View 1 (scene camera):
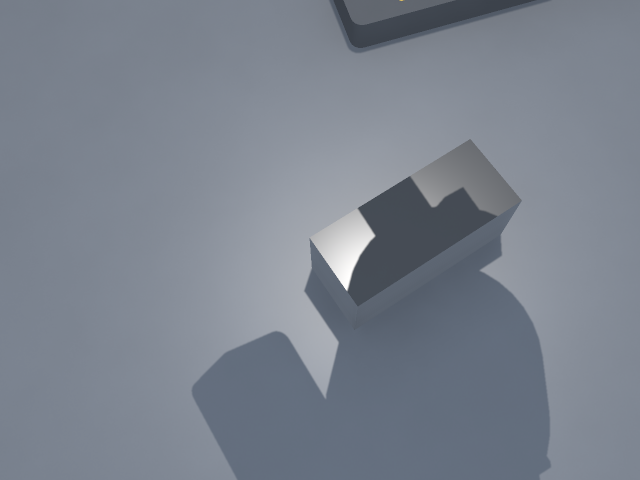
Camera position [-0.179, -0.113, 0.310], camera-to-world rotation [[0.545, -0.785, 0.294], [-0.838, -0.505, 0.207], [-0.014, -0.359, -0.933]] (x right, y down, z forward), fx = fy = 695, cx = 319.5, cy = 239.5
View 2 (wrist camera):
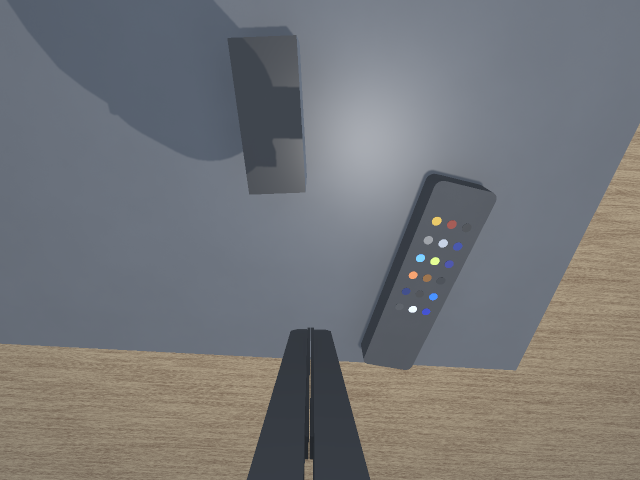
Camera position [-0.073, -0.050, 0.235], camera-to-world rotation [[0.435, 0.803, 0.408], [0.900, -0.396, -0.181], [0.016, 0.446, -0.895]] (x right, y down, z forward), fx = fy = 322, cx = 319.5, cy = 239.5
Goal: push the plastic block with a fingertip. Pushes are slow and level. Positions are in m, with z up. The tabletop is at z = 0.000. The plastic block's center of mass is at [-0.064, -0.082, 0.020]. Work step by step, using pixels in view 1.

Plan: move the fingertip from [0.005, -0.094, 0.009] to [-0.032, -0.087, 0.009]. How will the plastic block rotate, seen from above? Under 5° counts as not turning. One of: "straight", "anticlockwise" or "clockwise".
Center of mass: [411, 236]
Path: [501, 146] to [453, 196]
The line of the push goes through the center of mass.
That leaves almost no lever to turn it.
Answer: straight
